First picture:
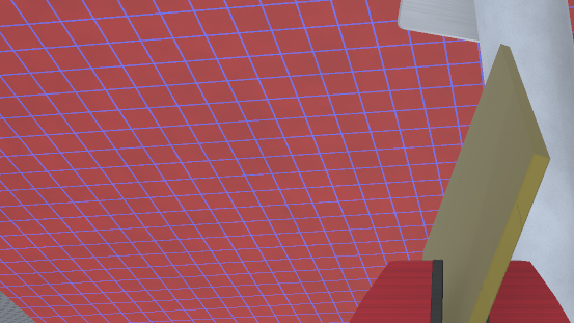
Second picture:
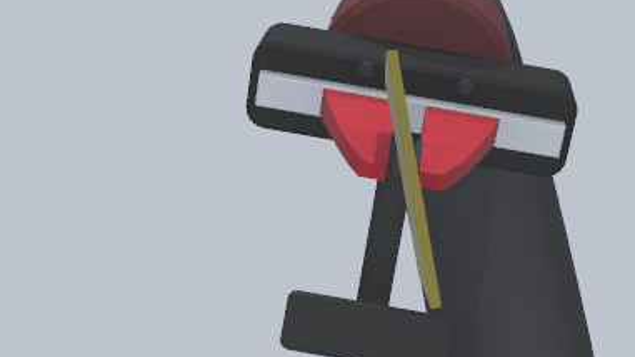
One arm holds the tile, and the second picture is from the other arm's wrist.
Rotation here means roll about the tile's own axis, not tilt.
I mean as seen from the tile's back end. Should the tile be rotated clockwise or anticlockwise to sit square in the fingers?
Anticlockwise

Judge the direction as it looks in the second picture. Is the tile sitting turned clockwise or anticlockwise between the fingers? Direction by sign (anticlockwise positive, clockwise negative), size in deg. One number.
20

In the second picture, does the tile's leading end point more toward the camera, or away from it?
Toward

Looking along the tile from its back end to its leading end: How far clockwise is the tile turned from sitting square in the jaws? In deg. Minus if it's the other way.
20
